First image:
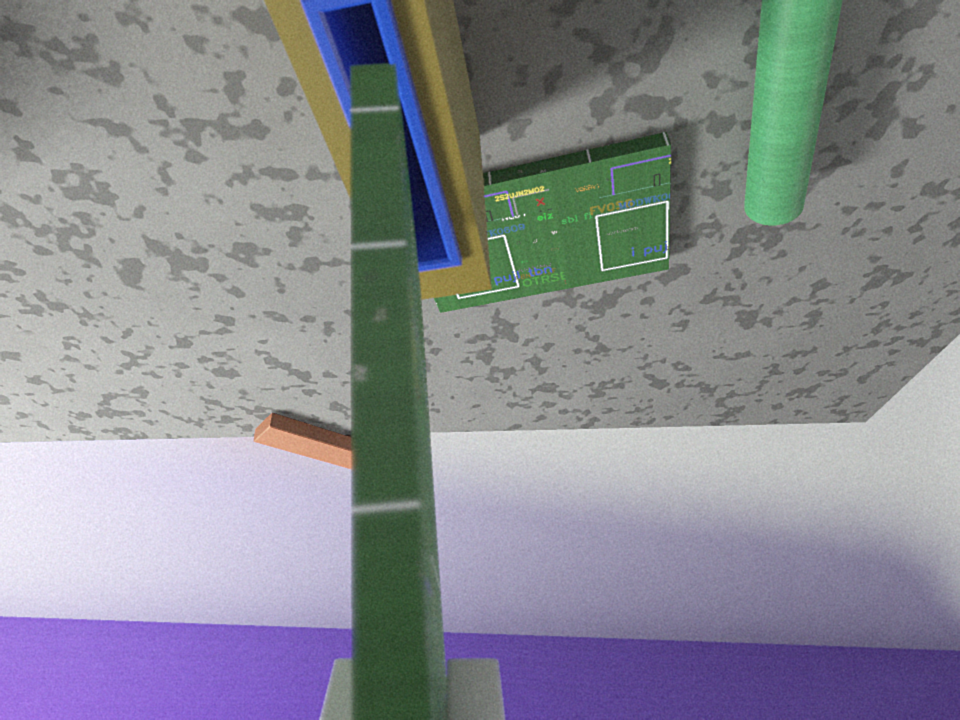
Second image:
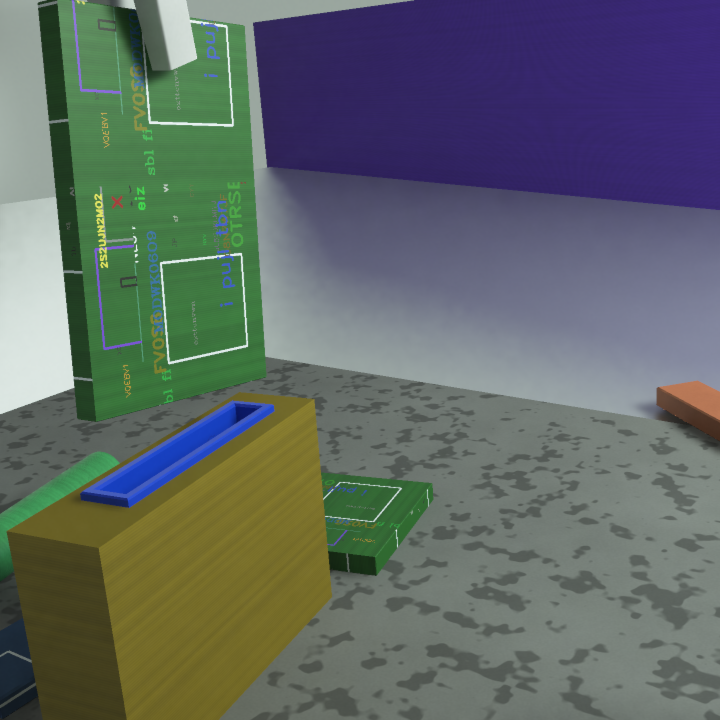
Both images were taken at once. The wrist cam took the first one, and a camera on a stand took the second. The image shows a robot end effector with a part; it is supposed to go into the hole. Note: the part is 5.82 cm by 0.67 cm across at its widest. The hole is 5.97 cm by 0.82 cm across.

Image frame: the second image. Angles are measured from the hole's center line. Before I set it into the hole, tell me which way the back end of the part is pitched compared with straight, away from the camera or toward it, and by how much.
Away from the camera by 6.8°
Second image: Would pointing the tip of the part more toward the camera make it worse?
Yes
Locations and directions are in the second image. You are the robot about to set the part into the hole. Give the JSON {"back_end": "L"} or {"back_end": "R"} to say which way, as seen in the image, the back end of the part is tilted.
{"back_end": "R"}
